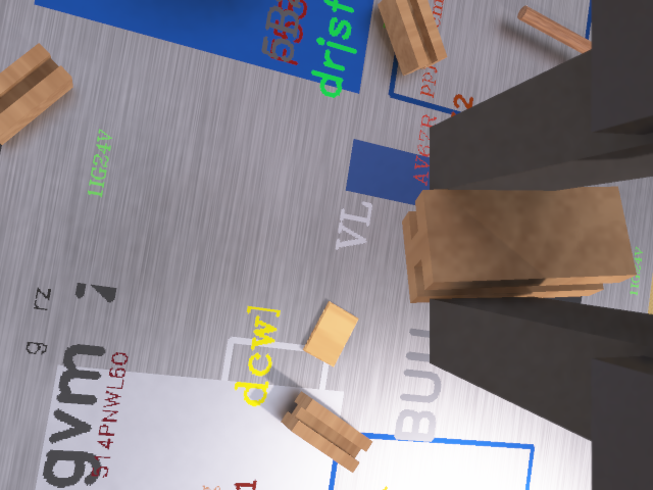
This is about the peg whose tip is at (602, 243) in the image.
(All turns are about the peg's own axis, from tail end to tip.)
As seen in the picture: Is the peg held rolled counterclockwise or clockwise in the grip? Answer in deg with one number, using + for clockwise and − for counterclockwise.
-17
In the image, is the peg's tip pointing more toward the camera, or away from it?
away
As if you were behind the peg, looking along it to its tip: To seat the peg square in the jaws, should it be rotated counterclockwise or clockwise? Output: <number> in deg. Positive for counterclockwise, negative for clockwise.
-17
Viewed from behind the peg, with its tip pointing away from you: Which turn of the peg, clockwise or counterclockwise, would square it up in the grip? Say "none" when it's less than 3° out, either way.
clockwise
